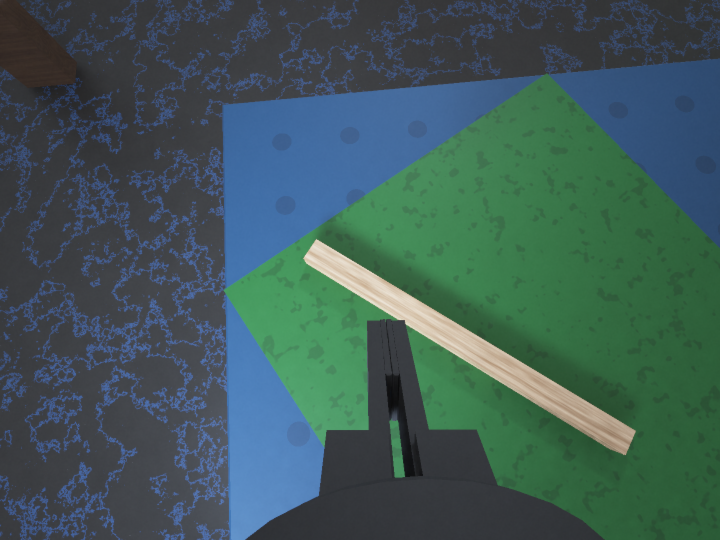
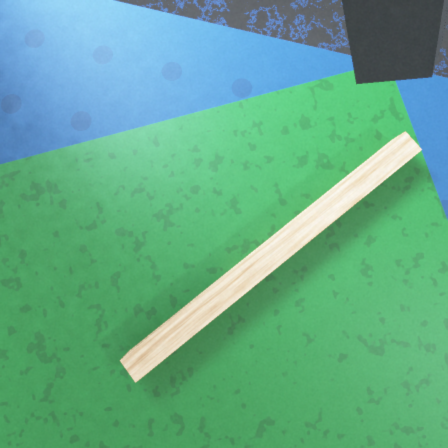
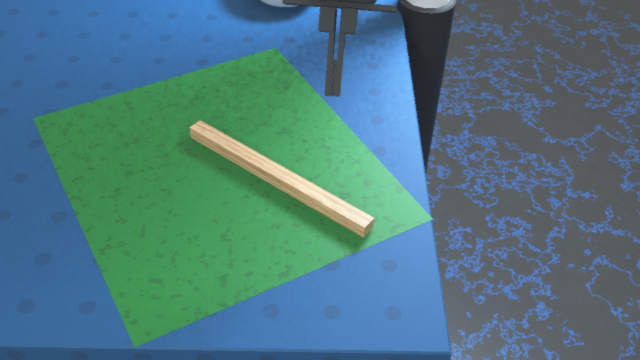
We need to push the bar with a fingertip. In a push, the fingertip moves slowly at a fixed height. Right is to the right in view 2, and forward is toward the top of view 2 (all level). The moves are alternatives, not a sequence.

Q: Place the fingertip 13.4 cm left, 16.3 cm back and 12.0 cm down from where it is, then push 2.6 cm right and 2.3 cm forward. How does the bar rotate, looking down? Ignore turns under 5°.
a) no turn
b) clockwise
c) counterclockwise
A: a

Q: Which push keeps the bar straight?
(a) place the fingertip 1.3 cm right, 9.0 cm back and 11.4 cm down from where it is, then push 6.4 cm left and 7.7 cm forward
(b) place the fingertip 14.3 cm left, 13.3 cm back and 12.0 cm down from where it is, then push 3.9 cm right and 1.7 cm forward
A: (b)

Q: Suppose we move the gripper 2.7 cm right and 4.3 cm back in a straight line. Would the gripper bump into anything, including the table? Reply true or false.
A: false
